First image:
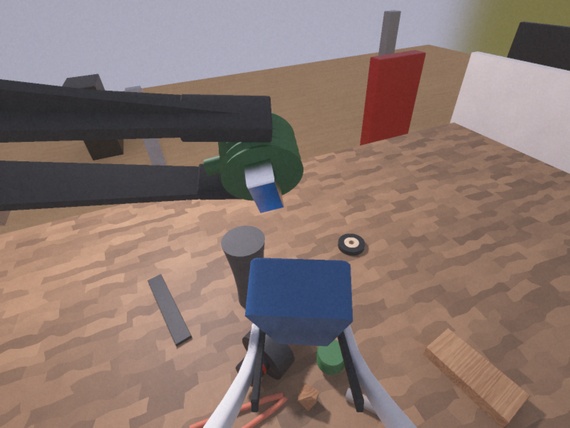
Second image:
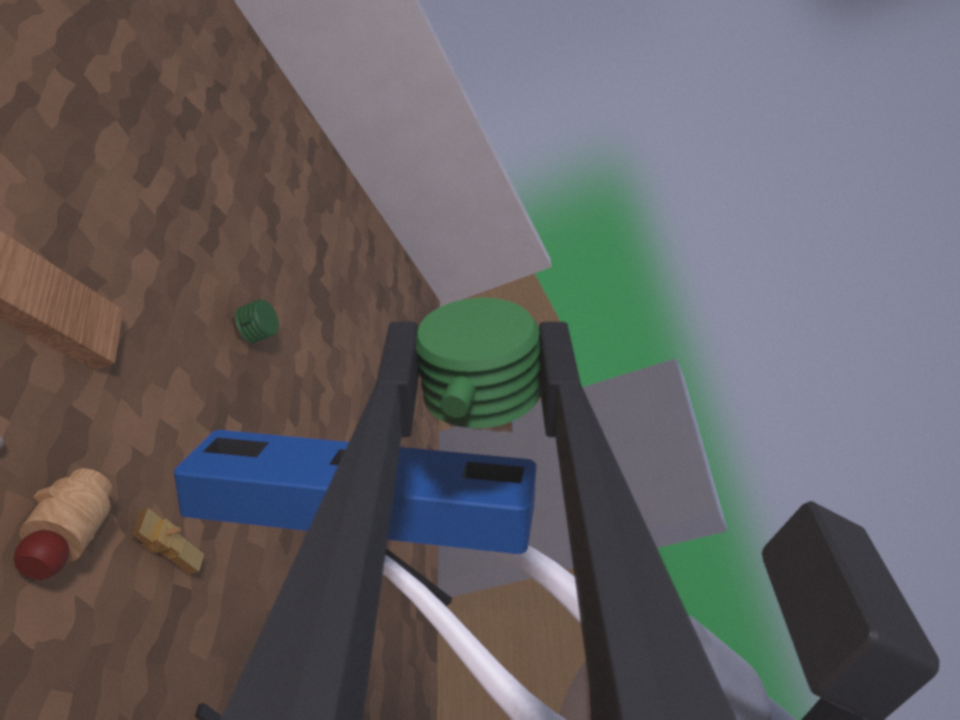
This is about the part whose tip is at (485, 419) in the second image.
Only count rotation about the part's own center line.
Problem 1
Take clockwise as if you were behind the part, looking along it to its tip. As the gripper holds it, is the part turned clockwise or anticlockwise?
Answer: Clockwise
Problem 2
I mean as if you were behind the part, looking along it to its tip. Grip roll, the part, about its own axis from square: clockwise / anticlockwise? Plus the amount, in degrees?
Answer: Clockwise, 15°
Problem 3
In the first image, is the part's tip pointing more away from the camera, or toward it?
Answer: Toward
